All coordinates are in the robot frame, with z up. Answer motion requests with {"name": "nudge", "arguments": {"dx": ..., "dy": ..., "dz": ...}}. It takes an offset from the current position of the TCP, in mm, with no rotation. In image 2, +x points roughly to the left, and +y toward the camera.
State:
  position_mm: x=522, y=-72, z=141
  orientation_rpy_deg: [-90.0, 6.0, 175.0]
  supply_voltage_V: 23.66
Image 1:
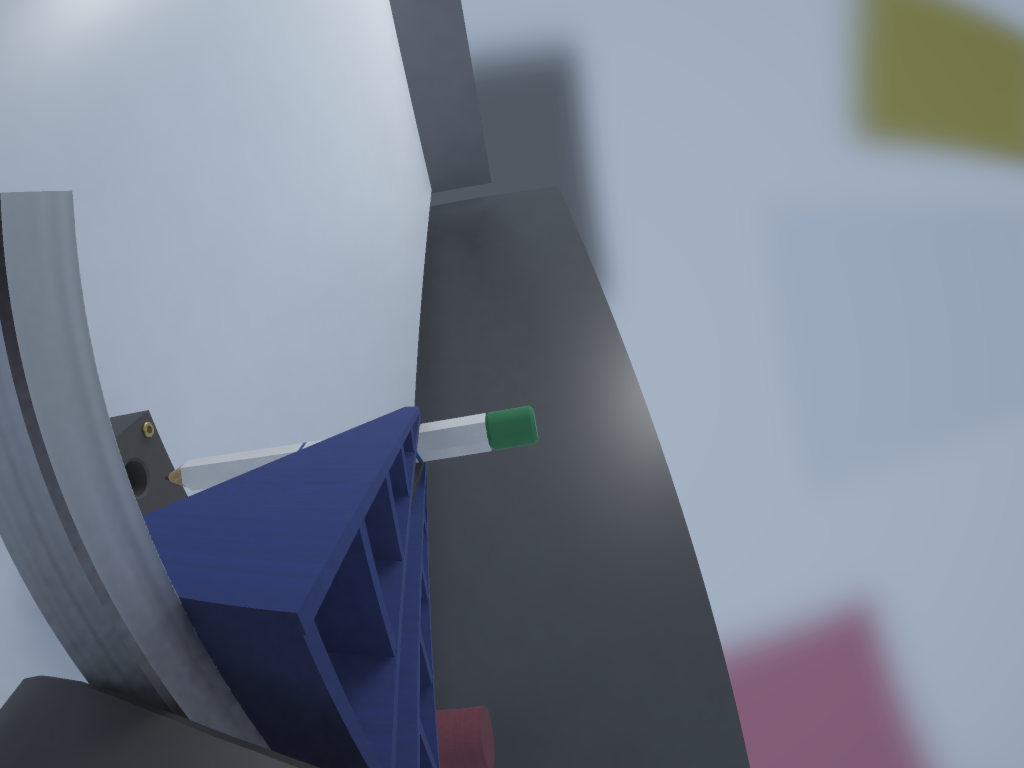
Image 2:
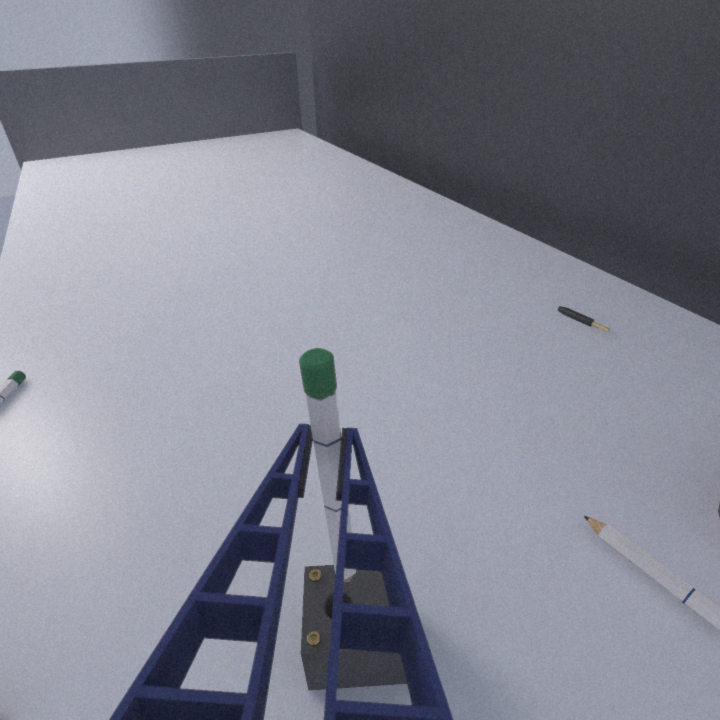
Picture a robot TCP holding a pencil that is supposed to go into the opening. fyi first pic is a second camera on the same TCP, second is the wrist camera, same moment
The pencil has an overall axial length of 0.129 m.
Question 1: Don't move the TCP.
{"name": "nudge", "arguments": {"dx": 0, "dy": 0, "dz": 0}}
